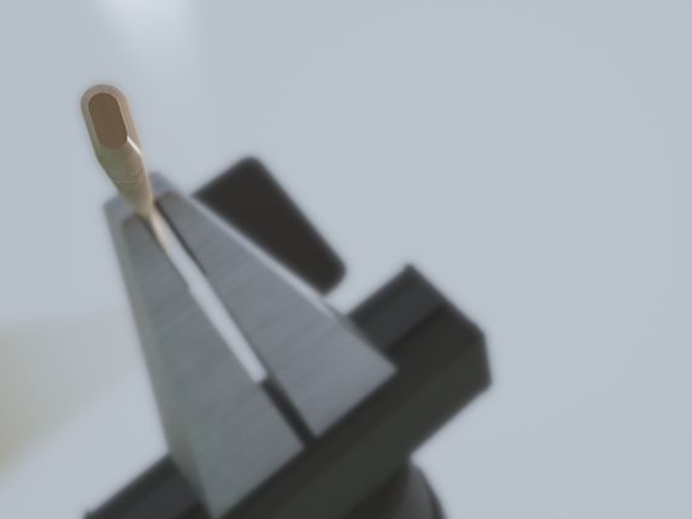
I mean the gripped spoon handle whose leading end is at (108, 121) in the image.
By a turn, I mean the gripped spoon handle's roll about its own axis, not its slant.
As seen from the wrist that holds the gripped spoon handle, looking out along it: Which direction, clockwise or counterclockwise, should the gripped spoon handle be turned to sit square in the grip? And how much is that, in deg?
Clockwise, 19°
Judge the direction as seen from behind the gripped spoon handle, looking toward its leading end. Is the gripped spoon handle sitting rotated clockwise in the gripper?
No
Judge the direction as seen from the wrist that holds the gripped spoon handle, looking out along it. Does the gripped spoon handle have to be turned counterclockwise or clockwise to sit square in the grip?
Clockwise
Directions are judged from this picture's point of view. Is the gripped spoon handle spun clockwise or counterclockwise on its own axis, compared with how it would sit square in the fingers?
Clockwise
